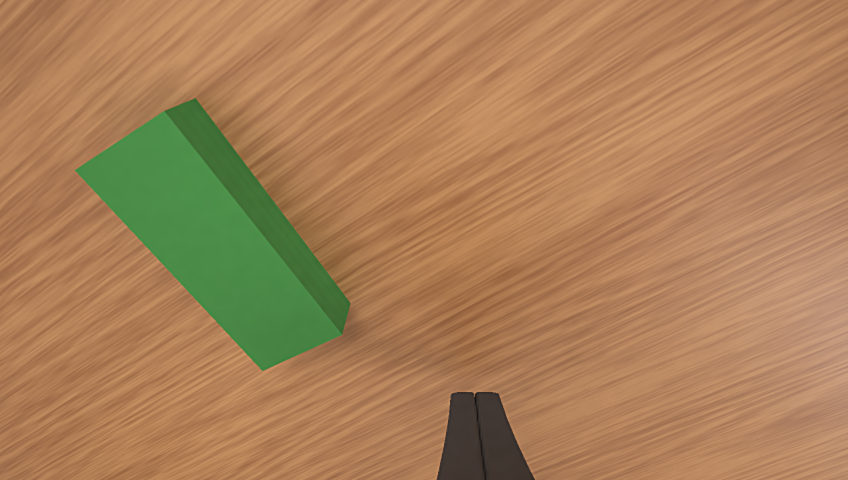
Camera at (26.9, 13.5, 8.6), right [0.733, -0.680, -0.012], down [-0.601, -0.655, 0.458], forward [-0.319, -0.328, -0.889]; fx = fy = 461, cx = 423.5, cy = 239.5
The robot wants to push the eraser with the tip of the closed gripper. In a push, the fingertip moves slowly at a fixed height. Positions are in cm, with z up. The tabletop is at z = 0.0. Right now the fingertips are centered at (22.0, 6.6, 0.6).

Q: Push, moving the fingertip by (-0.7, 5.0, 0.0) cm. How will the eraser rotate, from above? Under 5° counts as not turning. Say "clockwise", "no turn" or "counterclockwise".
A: no turn

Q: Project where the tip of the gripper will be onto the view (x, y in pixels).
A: (294, 285)

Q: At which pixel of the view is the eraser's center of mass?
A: (231, 245)

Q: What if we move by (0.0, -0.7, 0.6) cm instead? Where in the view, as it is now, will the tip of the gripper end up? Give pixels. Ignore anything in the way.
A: (495, 433)
